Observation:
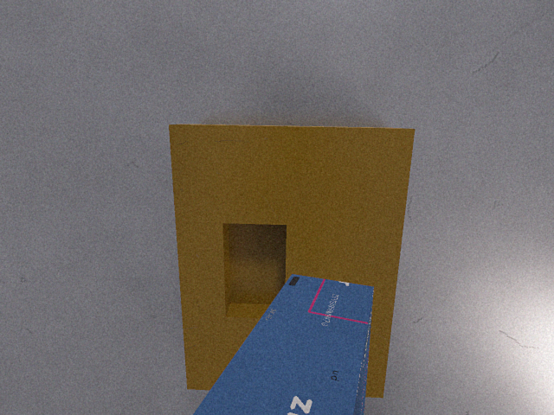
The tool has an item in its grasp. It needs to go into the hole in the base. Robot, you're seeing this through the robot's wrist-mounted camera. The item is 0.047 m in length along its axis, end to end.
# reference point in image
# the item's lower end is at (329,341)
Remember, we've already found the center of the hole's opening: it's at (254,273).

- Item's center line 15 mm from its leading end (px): (315,384)
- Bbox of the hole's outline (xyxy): [222, 223, 286, 319]
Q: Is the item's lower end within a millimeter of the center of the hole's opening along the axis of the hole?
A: No
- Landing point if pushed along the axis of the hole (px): (318,272)
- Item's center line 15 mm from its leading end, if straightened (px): (336,387)
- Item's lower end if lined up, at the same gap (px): (236,340)
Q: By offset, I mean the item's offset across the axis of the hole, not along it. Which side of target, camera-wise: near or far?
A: Near.
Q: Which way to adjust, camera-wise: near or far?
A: Far.
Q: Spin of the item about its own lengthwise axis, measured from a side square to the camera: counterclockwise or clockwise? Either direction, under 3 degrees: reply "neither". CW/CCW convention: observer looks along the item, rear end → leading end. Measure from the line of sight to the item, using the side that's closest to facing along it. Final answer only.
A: Counterclockwise
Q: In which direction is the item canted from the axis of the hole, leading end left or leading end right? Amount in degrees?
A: 17 degrees right
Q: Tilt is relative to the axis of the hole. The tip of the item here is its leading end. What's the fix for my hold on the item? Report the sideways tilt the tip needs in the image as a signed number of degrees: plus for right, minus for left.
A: -17°
